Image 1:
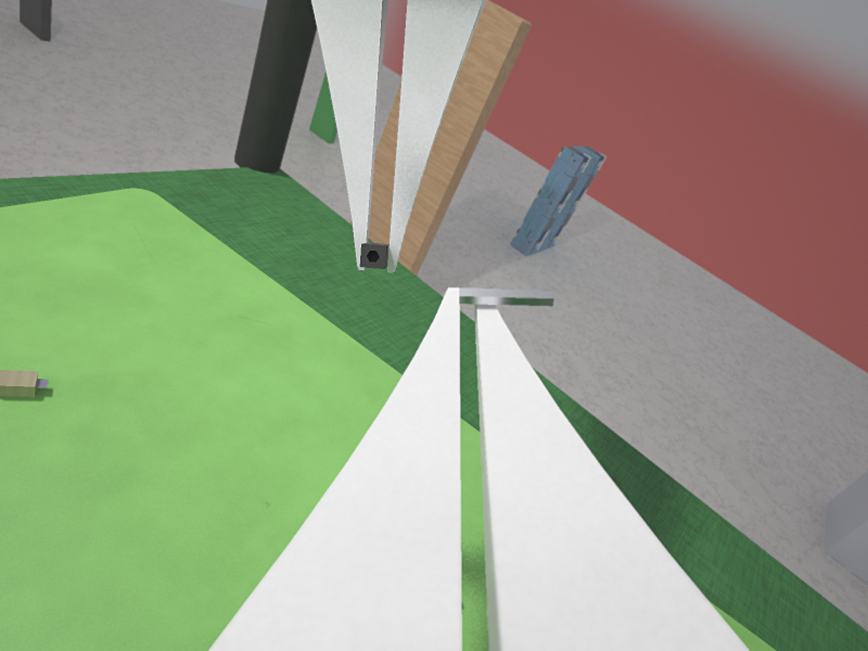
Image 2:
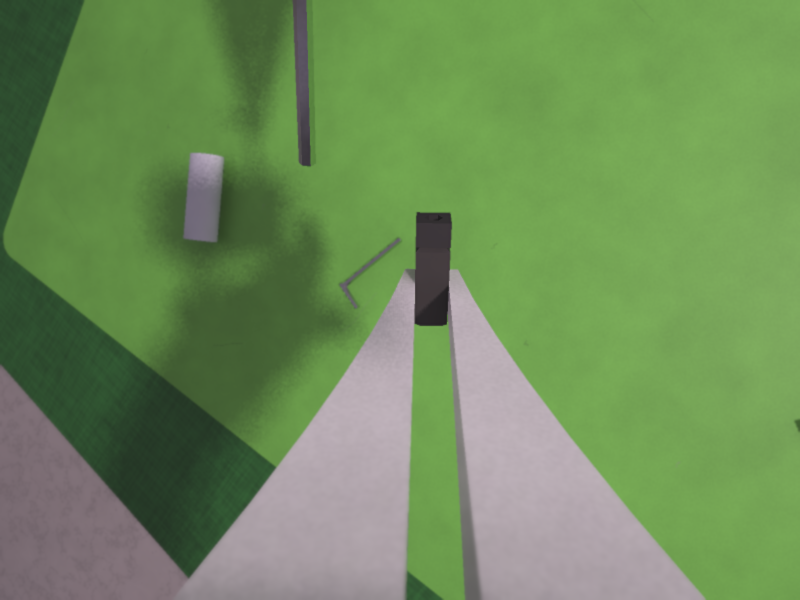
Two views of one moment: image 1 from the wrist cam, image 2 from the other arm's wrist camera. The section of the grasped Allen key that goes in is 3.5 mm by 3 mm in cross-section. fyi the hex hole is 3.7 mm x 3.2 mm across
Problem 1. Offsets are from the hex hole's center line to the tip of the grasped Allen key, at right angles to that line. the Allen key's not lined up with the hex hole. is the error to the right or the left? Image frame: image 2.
to the left
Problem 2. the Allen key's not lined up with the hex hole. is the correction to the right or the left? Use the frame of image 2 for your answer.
to the right
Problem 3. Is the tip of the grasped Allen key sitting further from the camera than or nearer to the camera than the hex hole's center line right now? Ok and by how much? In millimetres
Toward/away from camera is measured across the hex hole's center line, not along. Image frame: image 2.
further, 8 mm
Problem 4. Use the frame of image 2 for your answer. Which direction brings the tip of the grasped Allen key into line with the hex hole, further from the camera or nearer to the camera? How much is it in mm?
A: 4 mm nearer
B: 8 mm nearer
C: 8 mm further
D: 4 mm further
B
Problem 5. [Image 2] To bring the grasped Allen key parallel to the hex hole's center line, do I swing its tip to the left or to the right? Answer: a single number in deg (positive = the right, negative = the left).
3
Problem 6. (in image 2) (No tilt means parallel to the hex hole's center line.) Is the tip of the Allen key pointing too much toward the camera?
No
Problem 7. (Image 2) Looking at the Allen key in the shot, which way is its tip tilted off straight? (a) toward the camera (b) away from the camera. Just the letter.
b
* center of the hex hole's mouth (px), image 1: (373, 256)
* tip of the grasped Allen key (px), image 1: (465, 287)
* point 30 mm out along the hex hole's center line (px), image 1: (361, 261)
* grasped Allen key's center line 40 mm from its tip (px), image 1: (467, 294)
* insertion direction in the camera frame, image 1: [-0.02, -0.16, 0.99]
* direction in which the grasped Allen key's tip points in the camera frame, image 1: [0.04, -0.10, 0.99]
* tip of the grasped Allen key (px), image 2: (307, 164)
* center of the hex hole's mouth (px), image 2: (433, 217)
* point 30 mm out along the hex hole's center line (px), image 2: (438, 52)
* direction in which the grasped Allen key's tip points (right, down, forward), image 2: [-0.06, 0.85, 0.52]
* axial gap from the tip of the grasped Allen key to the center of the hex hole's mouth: 9 mm
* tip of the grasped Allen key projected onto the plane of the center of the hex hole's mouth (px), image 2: (310, 207)
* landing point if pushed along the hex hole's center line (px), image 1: (462, 284)
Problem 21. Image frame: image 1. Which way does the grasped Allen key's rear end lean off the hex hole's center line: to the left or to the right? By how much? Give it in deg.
left, 3°
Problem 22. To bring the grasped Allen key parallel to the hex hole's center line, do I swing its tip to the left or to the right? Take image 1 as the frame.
left
